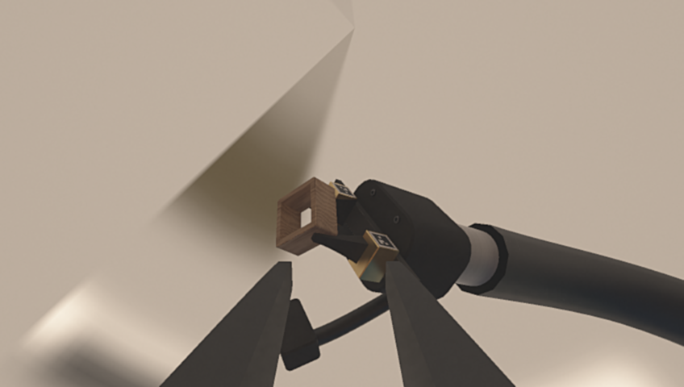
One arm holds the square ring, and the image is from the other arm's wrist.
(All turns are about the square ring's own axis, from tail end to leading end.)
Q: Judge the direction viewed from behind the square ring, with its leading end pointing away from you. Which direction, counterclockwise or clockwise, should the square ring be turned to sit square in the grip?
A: clockwise

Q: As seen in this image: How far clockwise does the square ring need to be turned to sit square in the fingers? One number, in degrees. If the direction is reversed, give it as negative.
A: -28

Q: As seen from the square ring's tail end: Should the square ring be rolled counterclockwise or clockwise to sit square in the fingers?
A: clockwise
